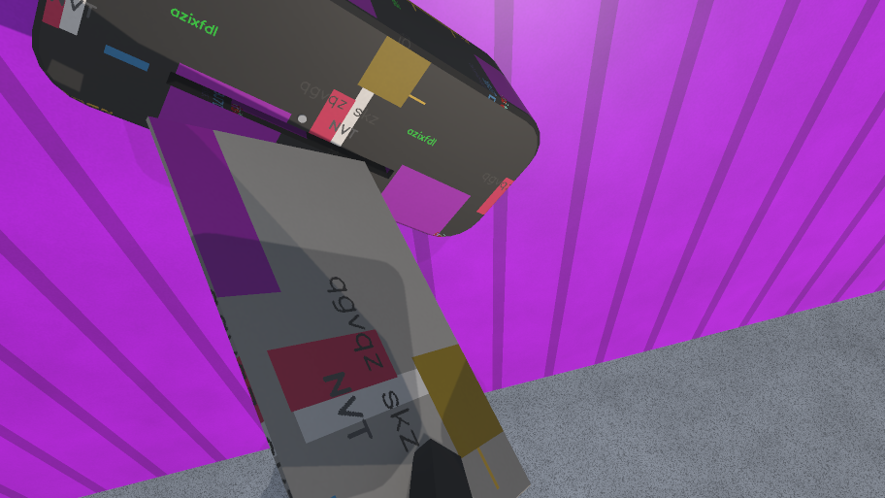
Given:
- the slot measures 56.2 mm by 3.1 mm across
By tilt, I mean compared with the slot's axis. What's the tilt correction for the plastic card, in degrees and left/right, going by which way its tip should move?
18° right
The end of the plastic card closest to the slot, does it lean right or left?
It leans left.
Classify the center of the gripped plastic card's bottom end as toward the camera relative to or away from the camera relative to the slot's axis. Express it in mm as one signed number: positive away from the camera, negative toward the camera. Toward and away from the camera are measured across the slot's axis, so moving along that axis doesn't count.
-6
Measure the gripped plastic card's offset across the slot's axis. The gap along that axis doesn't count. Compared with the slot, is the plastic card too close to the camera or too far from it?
Too close
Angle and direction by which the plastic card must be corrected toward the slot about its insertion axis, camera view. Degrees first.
6° counterclockwise
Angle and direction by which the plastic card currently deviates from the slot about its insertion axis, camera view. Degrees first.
6° clockwise
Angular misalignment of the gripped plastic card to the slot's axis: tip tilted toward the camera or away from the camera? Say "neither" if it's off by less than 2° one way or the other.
toward
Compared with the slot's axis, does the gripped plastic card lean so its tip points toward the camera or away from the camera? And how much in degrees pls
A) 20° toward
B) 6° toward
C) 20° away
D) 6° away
A
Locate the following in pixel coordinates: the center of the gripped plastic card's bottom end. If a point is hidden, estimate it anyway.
(277, 144)
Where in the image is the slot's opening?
(294, 132)
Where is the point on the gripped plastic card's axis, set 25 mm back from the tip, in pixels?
(322, 242)
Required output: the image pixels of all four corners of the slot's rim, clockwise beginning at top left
(170, 71), (394, 170), (388, 179), (165, 83)
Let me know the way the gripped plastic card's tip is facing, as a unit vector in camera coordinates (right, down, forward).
[-0.45, -0.85, 0.28]
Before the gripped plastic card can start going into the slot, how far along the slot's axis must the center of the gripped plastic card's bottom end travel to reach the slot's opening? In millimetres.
14 mm
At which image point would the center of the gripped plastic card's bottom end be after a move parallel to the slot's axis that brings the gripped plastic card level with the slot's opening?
(275, 110)
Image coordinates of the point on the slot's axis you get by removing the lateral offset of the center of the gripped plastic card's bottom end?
(296, 166)
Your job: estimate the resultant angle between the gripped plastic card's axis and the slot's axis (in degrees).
27°
